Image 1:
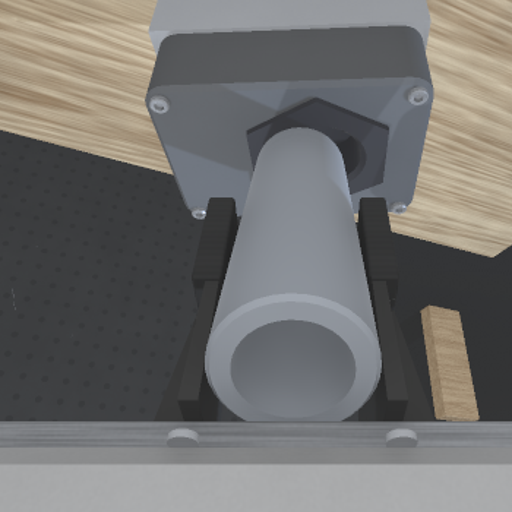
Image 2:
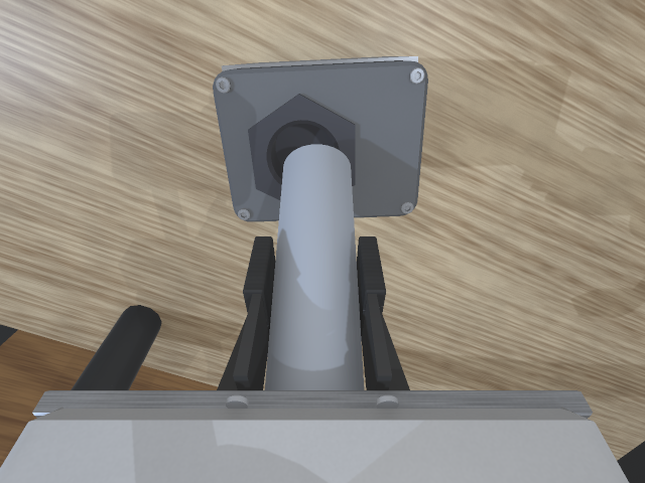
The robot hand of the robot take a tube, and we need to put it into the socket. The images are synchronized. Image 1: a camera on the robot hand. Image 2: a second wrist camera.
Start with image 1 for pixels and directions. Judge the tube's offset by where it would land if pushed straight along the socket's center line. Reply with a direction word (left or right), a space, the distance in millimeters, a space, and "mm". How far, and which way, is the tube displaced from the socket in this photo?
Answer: left 6 mm
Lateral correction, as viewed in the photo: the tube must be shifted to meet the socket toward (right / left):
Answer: Right
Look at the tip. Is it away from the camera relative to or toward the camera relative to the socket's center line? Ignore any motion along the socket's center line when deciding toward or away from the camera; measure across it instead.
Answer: Toward
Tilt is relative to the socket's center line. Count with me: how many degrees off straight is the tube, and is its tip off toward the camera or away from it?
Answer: 29 degrees, away from the camera.
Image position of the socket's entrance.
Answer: (318, 160)
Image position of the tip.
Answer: (300, 170)
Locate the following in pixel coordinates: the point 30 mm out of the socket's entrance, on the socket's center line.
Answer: (319, 232)
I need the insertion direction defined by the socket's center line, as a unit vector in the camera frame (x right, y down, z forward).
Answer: [0.00, -0.81, 0.59]
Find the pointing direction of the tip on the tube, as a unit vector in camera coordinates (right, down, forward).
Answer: [0.00, -0.41, 0.91]
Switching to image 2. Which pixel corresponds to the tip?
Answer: (317, 170)
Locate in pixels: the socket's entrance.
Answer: (303, 158)
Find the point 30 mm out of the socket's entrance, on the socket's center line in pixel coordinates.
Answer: (299, 178)
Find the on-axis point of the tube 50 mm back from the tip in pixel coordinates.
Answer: (316, 271)
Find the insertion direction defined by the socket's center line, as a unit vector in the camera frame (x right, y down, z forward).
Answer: [0.00, -0.47, 0.89]
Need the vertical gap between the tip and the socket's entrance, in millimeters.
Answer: 7 mm
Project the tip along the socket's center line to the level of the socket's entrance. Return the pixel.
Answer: (317, 165)
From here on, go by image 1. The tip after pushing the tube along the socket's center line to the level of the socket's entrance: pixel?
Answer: (300, 154)
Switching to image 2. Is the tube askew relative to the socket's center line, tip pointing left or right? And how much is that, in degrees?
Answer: Left, 4°
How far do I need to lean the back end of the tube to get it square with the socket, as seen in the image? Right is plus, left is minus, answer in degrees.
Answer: -4°
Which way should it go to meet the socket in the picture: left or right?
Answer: Left
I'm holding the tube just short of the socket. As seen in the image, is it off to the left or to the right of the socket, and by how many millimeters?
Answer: To the right, 7 mm
